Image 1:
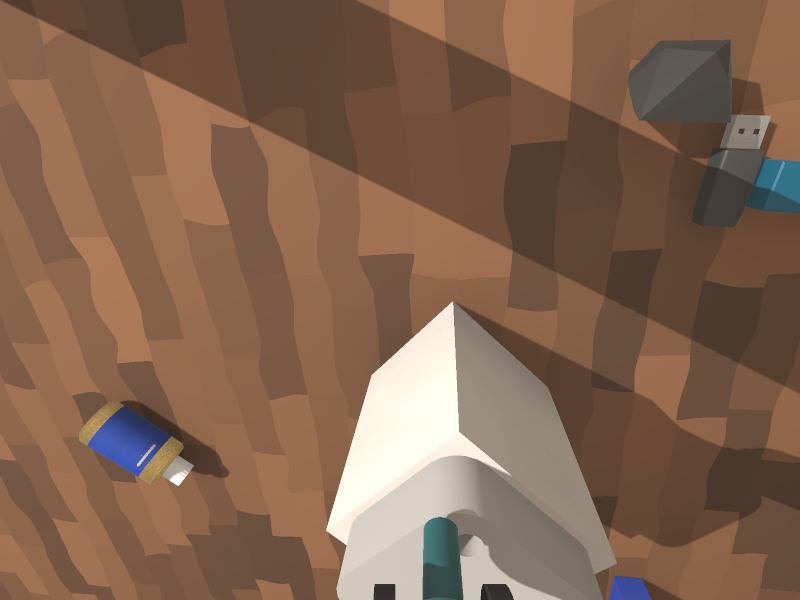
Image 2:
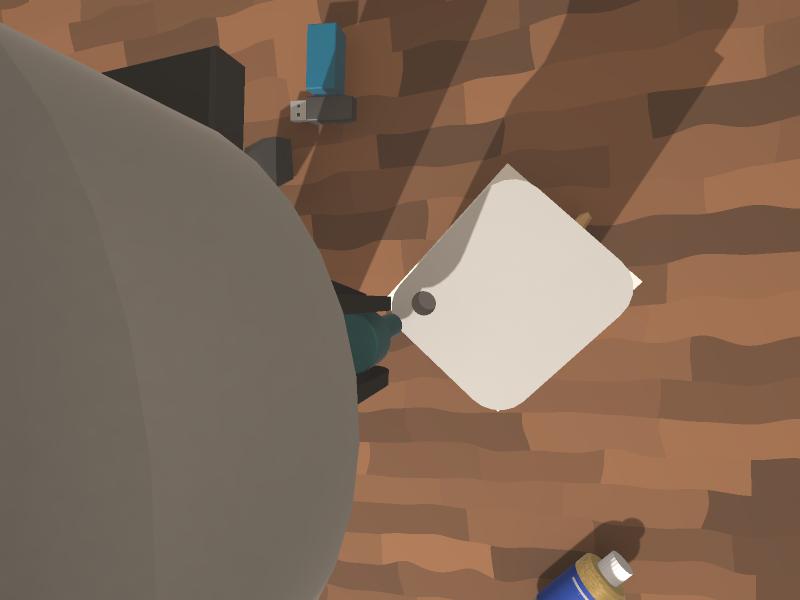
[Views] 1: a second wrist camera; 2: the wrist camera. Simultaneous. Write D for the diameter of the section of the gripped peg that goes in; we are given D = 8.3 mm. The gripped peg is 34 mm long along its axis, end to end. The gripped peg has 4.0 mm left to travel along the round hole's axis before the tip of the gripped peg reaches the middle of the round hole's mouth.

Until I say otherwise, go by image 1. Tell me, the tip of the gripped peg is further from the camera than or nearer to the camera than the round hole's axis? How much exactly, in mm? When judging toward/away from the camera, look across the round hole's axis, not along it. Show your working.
Image 1: tip at (440,528), round hole at (467,545)
Image 2: tip at (391,324), round hole at (423,303)
Let g be the gap along the axis, d the offset away from image 1's camera, and s the offset to the right in image 1
s ≈ -6.6 mm
In image 1 it looks -3.4 mm out along the axis: 0.8 g + 0.59 d + 0.02 s = -3.4
In image 2 it looks 13.3 mm out along the axis: 0.22 g - 0.78 d - 0.59 s = 13.3
Solving: g = 4.0 mm, d = -10.9 mm
So: 10.9 mm nearer

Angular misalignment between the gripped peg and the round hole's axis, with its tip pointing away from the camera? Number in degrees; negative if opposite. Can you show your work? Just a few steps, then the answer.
If it were straight, the gripped peg would be seen about 52° from end-on
It's seen about 45° from end-on
Its tail end leans 52 - 45 = 7° nearer to the camera, so its tip points further from the camera
So: 7

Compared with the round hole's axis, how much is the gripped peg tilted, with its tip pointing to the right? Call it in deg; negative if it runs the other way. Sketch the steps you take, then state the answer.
Tip at (440,528)
10 mm back along its center line: (441,565)
If it were straight, that would be at (440,568)
The difference has a component of 1.7 px to the right
At about 4.55 px/mm, that's 1.7 / 4.55 = 0.4 mm
Its tail end leans asin(0.4 / 10) = 2° that way, so its tip points to the left
So: -2
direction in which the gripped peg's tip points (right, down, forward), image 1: [0.09, -0.28, 0.96]
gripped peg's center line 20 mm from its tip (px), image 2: (368,334)
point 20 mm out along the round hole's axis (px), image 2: (412,312)
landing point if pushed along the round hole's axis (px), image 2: (394,322)
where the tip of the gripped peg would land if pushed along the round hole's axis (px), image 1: (440,514)

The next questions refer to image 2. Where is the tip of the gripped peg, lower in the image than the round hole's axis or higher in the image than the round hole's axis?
lower

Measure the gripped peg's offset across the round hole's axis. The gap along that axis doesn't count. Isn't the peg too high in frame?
No

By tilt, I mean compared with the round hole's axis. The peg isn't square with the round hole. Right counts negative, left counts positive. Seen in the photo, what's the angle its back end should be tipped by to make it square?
-7°

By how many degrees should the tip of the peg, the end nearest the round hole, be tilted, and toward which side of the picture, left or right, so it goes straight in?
7° to the left
